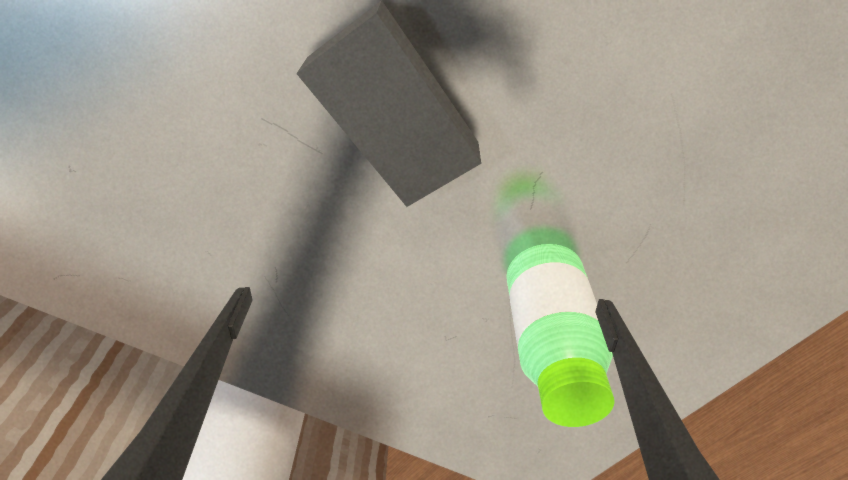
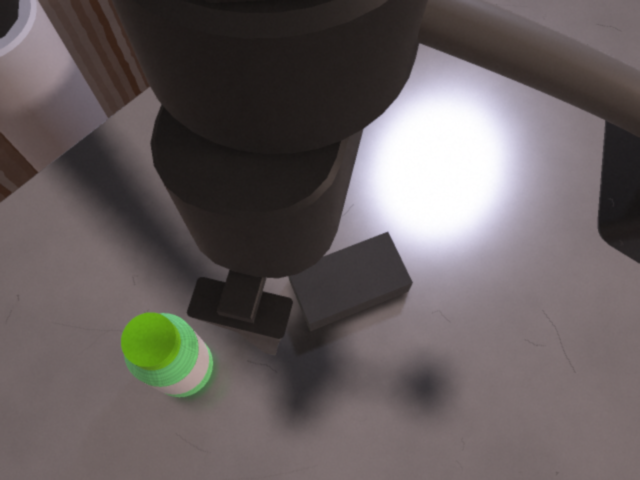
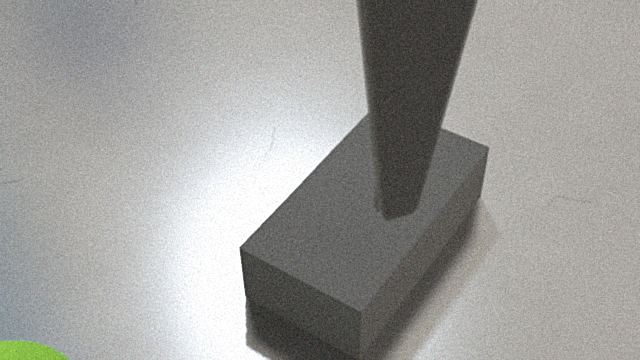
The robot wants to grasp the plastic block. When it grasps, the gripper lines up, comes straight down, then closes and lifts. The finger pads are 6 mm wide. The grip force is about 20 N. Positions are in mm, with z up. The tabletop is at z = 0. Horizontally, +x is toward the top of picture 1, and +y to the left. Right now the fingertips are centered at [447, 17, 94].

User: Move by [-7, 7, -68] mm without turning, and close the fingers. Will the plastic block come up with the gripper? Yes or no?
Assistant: No

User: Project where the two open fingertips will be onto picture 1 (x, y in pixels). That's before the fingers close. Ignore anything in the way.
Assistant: [283, 199] and [536, 208]

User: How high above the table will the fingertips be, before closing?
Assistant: 26 mm

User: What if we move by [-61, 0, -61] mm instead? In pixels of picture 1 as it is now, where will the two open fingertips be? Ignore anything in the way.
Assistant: [313, 306] and [540, 314]

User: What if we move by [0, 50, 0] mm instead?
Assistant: [92, 290] and [435, 302]

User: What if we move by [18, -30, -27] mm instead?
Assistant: [354, 199] and [677, 209]

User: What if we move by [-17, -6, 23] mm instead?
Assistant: [259, 388] and [623, 401]

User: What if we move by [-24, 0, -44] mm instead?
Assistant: [294, 265] and [558, 274]

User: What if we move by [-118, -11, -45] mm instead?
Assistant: [342, 413] and [553, 420]

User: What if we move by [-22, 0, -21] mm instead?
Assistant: [279, 301] and [571, 311]
